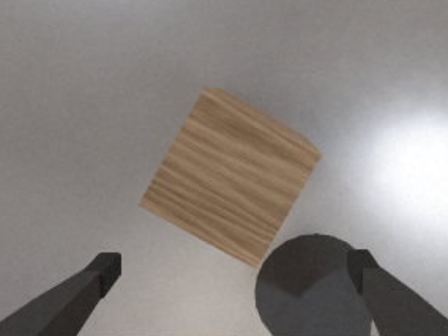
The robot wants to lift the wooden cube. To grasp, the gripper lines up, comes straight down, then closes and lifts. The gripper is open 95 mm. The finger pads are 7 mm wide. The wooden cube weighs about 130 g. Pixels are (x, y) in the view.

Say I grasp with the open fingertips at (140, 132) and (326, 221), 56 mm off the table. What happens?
It's held firmly, and lifts cleanly.
